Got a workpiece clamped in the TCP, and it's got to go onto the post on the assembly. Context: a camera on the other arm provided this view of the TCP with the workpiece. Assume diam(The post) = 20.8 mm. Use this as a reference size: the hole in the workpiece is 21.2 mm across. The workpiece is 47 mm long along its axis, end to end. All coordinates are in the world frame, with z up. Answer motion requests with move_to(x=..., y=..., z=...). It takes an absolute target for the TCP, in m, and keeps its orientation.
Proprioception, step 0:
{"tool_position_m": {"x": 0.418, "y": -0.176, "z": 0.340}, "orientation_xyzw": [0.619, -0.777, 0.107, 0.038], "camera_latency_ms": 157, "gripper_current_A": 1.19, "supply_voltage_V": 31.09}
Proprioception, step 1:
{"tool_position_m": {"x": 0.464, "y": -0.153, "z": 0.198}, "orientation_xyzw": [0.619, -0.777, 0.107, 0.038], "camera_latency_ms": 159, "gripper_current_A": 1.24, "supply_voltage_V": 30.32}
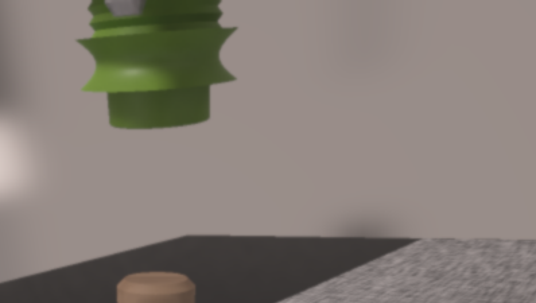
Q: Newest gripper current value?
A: 1.24 A
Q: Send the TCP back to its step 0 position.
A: move_to(x=0.418, y=-0.176, z=0.340)
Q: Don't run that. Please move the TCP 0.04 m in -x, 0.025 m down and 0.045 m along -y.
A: move_to(x=0.424, y=-0.198, z=0.173)
